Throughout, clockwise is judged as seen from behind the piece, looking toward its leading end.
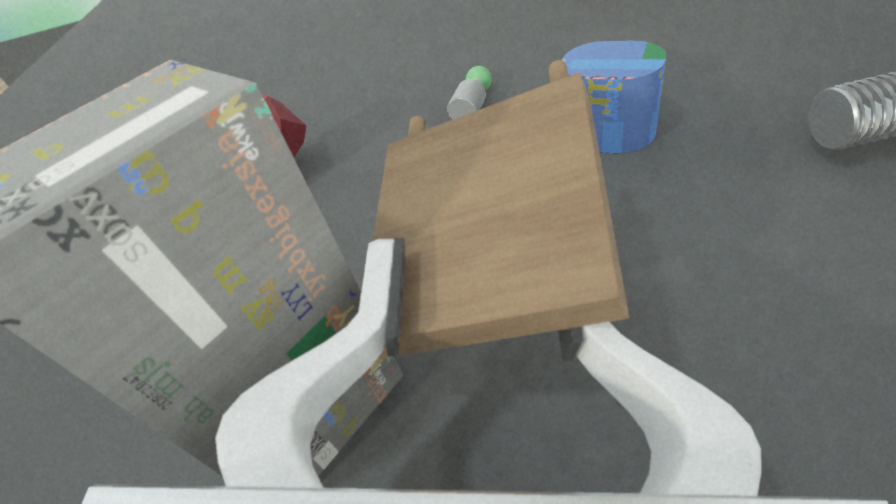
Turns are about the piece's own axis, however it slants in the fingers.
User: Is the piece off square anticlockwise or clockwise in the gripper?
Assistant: Anticlockwise
